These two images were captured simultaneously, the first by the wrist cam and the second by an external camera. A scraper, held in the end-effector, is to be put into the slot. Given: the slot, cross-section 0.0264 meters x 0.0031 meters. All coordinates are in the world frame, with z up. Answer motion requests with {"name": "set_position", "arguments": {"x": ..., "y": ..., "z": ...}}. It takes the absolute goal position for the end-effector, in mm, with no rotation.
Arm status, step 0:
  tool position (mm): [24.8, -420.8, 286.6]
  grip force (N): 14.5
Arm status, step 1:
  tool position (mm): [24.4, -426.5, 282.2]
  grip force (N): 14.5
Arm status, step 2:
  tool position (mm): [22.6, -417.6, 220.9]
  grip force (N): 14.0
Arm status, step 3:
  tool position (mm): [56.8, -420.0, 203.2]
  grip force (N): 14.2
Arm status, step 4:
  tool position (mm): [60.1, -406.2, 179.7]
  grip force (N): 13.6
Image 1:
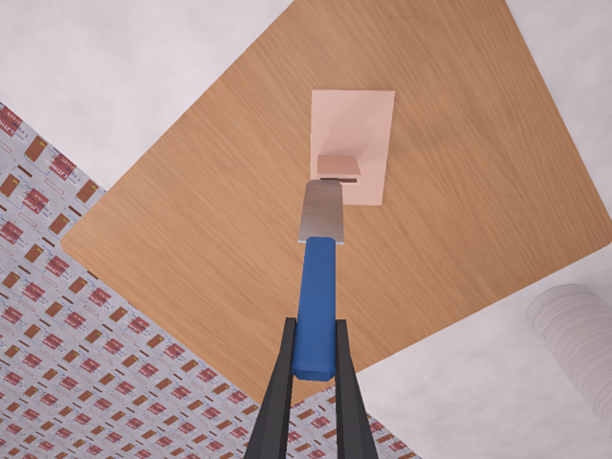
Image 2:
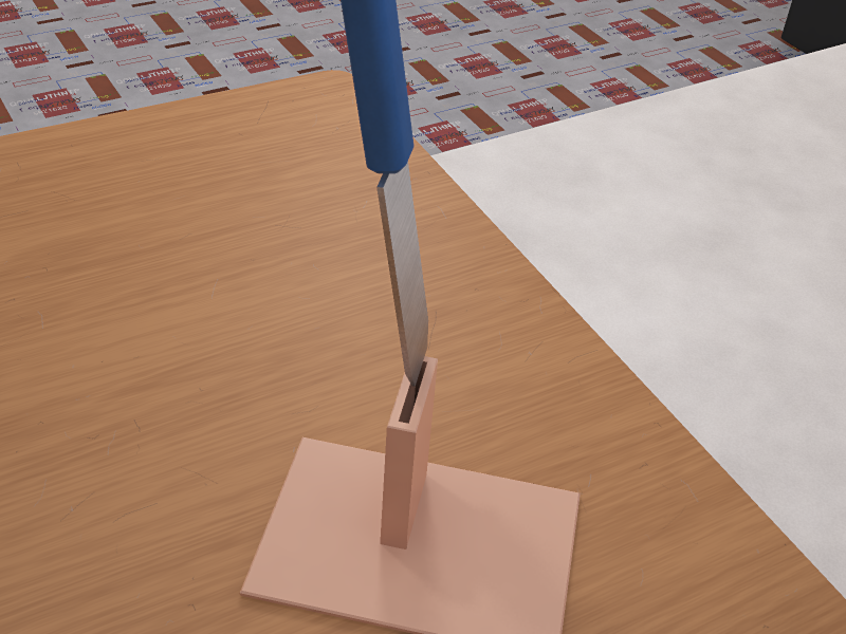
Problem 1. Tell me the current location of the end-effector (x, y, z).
[60.1, -406.2, 179.7]

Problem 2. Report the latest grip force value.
13.6 N

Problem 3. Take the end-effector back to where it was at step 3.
{"name": "set_position", "arguments": {"x": 56.8, "y": -420.0, "z": 203.2}}
